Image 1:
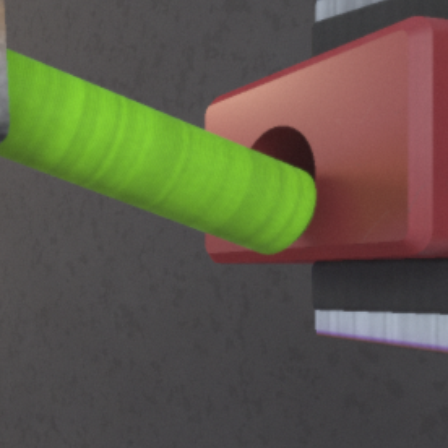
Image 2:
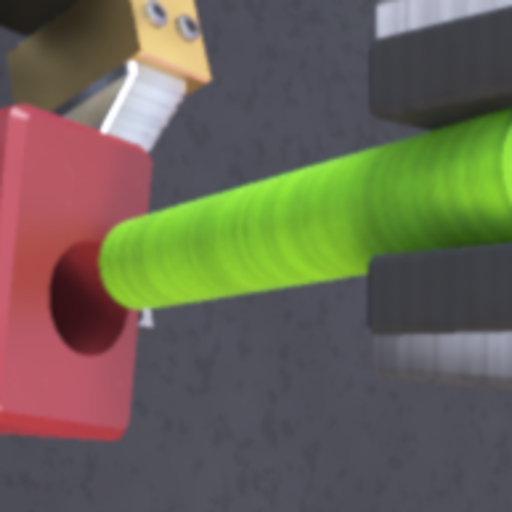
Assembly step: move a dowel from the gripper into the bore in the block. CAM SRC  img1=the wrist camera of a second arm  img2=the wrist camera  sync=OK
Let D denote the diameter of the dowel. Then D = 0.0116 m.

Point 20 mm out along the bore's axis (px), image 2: [225, 289]
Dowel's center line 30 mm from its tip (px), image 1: [84, 135]
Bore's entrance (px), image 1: [275, 180]
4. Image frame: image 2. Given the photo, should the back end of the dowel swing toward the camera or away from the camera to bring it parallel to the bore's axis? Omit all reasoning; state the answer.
Away
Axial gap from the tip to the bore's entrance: 2.2 mm
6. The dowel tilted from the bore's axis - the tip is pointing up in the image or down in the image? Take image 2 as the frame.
Down
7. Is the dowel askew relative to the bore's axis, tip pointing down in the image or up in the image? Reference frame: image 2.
Down
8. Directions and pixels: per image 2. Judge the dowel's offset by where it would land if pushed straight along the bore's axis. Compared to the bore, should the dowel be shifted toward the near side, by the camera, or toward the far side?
Toward the near side, 6.2 mm.
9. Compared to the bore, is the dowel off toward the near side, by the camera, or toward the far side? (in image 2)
Toward the far side, 6.2 mm.
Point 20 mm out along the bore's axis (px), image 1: [143, 175]
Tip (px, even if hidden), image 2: [134, 265]
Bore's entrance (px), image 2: [89, 298]
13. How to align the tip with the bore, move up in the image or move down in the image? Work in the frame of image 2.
Down
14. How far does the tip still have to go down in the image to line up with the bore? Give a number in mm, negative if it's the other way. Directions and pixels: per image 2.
3.7
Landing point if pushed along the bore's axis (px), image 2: [120, 267]
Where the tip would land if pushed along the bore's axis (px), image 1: [301, 215]
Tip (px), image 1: [287, 214]
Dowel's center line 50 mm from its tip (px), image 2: [461, 191]
